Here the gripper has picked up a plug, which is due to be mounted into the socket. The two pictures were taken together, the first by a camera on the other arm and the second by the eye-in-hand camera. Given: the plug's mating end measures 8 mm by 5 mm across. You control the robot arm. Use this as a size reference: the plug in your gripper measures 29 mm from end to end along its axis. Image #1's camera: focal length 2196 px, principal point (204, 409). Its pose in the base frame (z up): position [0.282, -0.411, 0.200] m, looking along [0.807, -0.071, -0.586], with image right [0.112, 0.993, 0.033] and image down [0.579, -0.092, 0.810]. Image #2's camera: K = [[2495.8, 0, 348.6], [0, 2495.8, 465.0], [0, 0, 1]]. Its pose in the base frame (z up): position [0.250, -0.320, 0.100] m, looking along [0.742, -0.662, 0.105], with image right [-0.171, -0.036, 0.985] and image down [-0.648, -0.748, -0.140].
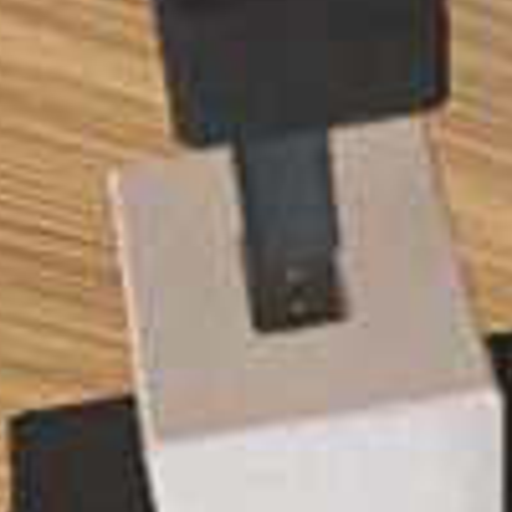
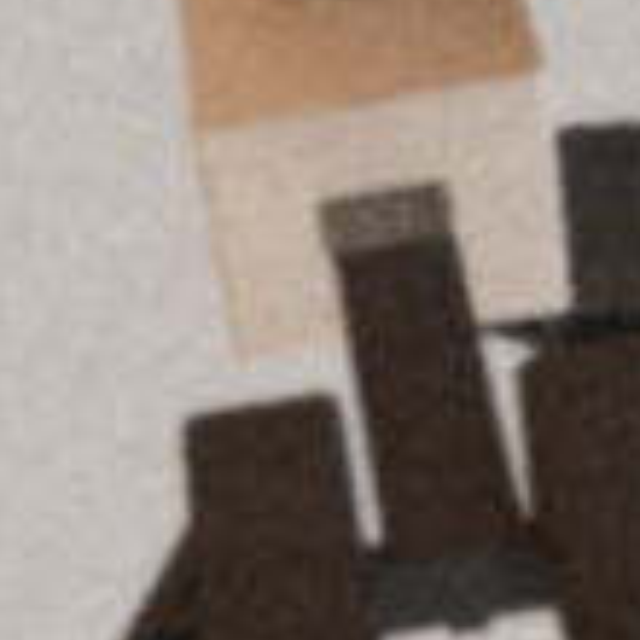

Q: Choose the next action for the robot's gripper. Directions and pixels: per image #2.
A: It's lined up and straight, so slide it straight in.
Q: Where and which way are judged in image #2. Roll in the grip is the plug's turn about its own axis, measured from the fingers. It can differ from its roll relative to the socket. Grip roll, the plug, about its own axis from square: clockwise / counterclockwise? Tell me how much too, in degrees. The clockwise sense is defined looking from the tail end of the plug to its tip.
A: 0°
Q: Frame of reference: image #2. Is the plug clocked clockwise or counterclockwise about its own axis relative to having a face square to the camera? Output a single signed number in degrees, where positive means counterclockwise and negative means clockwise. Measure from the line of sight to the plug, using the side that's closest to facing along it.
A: -3
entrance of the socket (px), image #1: (293, 272)
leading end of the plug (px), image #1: (286, 210)
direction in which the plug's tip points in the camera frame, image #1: [0.12, 0.63, 0.77]
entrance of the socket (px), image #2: (387, 224)
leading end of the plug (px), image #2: (397, 271)
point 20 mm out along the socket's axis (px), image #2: (429, 425)
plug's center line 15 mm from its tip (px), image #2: (430, 427)
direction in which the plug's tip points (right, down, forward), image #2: [-0.11, -0.66, 0.74]
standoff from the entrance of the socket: 5 mm
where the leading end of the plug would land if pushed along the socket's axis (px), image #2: (387, 223)
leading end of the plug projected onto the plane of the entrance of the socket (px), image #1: (293, 273)
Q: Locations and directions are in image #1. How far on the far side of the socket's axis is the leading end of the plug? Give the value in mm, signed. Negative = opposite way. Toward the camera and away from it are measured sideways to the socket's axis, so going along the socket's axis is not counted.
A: 0
